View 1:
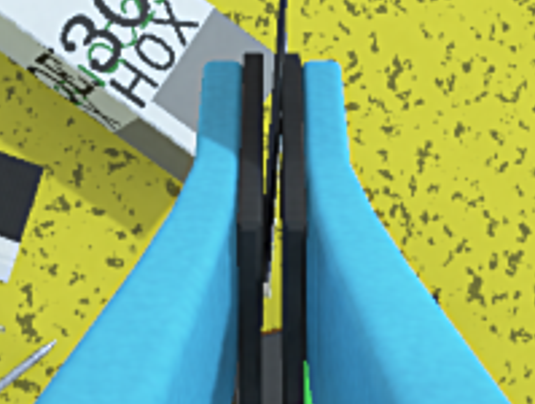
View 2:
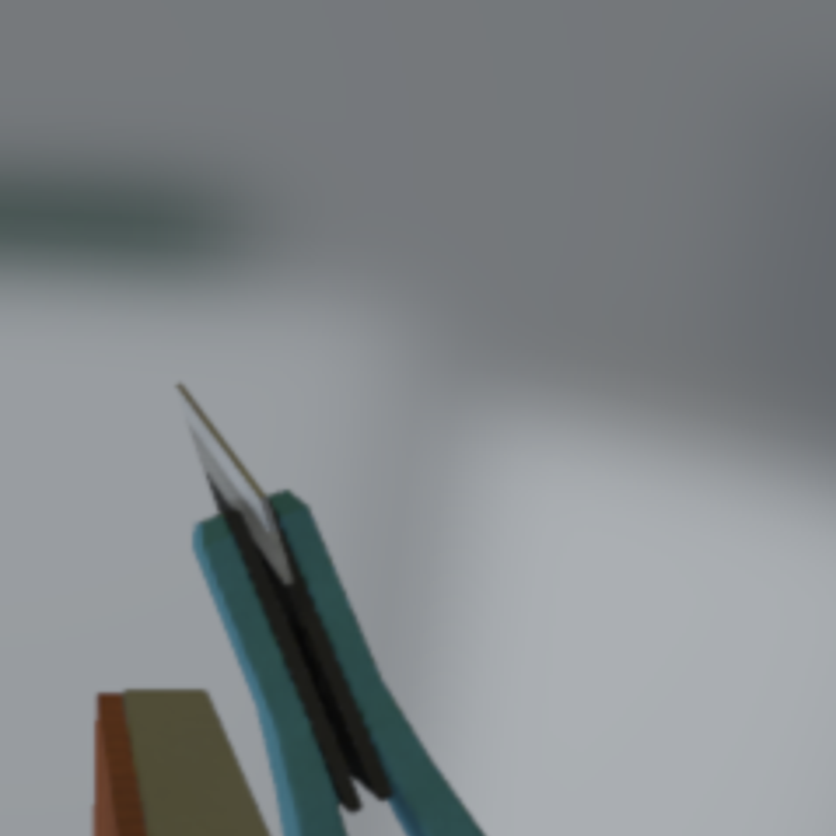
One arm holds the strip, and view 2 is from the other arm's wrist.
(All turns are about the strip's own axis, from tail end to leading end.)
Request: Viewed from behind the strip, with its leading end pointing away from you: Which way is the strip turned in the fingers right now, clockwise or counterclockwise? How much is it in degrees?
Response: Clockwise, 4°
